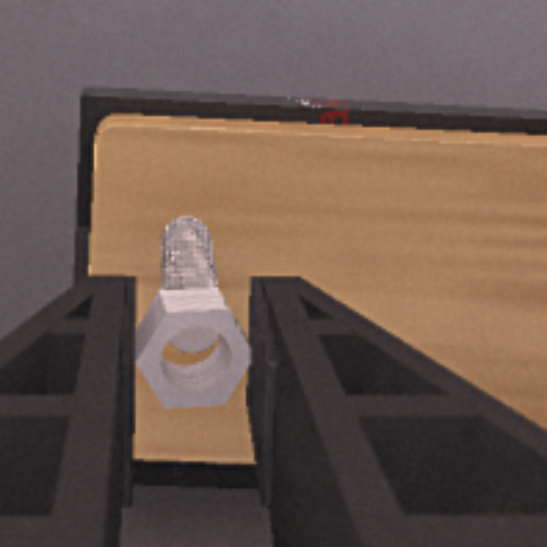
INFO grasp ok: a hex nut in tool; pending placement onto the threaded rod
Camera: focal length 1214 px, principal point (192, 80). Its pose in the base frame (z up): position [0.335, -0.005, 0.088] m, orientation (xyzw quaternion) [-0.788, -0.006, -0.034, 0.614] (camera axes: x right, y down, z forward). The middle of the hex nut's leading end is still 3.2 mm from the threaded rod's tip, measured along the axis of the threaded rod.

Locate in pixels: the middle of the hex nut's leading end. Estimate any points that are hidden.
(187, 334)

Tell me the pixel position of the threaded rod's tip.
(192, 326)

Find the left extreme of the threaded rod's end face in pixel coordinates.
(163, 328)

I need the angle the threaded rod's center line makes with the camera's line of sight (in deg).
26

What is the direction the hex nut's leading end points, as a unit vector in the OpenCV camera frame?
[-0.16, -0.24, 0.96]

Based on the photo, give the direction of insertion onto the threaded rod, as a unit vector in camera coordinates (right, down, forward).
[-0.03, -0.25, 0.97]

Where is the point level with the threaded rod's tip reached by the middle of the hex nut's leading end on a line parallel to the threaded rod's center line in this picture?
(186, 319)

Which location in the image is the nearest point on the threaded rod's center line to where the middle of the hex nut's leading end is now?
(193, 341)

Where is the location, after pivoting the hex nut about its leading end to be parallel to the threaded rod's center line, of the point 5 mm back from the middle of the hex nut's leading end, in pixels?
(188, 359)

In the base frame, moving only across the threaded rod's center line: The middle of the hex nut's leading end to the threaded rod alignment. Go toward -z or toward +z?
-z

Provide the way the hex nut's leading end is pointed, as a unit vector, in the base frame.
[-0.13, 0.99, -0.01]

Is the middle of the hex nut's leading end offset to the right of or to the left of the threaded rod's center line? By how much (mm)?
0.6 mm left

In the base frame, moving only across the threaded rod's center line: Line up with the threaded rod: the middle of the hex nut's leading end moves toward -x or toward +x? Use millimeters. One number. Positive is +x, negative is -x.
0.6

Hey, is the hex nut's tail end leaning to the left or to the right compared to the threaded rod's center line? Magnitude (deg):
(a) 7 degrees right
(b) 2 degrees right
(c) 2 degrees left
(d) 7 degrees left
a

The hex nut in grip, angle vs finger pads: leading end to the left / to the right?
left

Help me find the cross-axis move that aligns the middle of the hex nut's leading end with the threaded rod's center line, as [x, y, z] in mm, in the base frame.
[0.6, 0.0, -0.7]

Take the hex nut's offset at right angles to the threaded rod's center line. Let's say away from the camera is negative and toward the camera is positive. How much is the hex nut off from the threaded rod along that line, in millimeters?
+0.8 mm

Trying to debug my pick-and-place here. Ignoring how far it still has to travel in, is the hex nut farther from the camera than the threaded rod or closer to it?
Closer
